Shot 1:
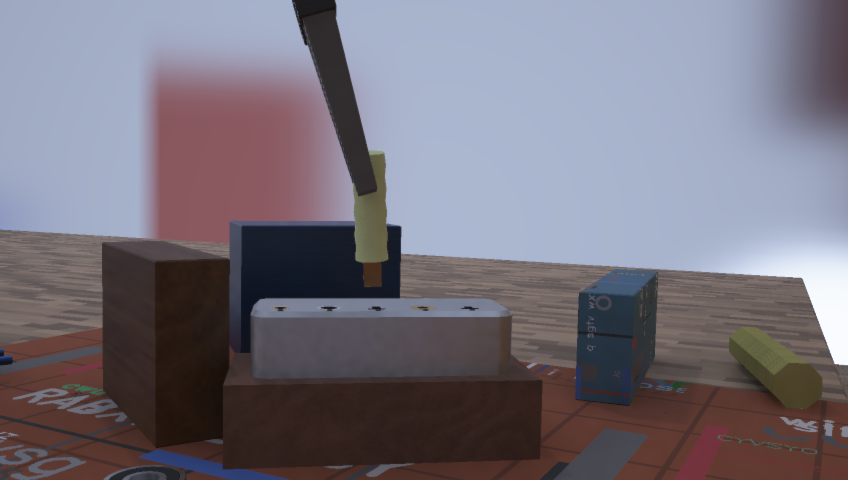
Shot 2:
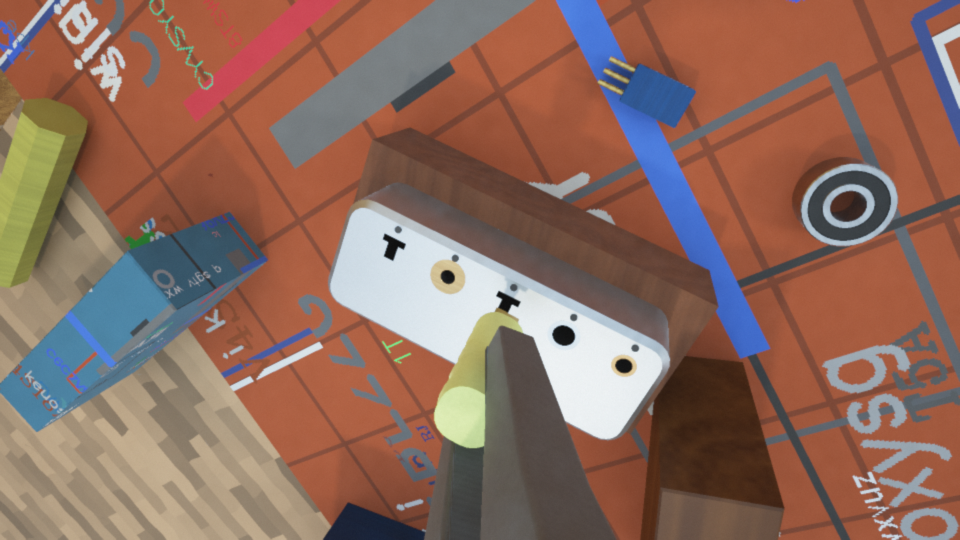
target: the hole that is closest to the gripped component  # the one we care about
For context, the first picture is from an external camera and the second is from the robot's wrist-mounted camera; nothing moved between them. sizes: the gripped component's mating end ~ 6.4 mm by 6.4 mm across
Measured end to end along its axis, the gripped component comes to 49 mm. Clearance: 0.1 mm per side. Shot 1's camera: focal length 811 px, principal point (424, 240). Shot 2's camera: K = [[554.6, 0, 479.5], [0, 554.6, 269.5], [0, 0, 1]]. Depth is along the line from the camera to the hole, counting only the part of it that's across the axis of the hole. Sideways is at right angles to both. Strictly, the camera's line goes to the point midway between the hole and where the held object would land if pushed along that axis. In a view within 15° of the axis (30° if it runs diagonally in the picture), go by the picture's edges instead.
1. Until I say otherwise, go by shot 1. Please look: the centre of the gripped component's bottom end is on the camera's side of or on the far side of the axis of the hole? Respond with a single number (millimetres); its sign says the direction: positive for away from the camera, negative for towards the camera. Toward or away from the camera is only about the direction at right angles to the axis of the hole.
-0.1

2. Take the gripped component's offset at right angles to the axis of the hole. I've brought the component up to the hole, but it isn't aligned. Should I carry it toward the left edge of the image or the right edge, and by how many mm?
The right edge, 1.6 mm

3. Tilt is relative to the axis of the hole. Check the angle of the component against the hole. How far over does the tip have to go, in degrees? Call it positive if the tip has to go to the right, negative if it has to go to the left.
-2.6°

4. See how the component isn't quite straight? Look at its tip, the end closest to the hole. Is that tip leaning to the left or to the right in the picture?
Right

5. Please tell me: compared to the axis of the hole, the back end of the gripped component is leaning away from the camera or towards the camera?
towards

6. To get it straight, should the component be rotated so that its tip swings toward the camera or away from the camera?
Toward the camera
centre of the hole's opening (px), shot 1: (376, 307)
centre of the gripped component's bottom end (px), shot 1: (372, 284)
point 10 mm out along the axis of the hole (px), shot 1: (376, 280)
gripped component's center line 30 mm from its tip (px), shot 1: (370, 204)
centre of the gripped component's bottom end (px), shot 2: (502, 323)
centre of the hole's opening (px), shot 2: (505, 305)
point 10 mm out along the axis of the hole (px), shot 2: (495, 322)
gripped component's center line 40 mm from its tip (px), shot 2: (475, 394)
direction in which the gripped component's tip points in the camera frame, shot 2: [0.16, -0.24, 0.96]
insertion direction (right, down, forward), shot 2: [0.28, -0.35, 0.89]
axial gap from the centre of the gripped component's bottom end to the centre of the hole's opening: 8.8 mm
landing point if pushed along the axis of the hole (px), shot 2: (510, 308)
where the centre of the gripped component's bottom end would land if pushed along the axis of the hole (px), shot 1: (372, 307)
